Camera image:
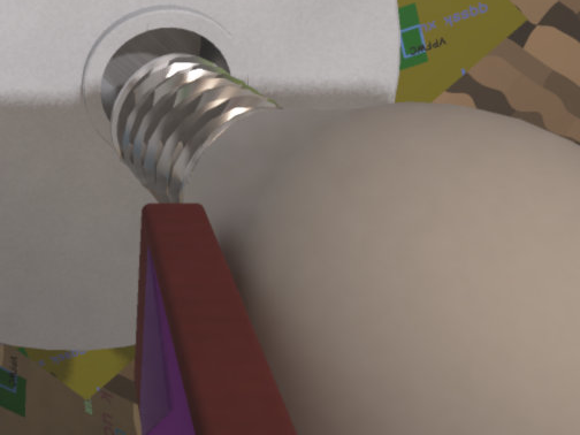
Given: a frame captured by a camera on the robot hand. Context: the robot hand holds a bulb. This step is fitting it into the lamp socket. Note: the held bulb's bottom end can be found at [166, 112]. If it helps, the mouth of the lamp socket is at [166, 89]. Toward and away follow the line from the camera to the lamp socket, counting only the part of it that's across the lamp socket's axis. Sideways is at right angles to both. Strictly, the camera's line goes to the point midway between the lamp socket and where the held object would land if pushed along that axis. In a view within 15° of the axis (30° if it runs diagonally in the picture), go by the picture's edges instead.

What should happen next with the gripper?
Swing the bulb's tail end 19° left and 10° to the near side, pivoting on its leading end. Shift the bulb 1.7 mm right and 1.5 mm to the near side. Then slide it straight in.
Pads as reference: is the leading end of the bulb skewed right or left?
left
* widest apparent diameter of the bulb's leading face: 121 px
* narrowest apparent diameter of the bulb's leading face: 93 px
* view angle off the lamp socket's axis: 26°
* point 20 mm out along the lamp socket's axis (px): [187, 138]
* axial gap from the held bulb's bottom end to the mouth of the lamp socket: 6.0 mm
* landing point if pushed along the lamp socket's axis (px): [160, 99]
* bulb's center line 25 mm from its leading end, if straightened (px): [196, 185]
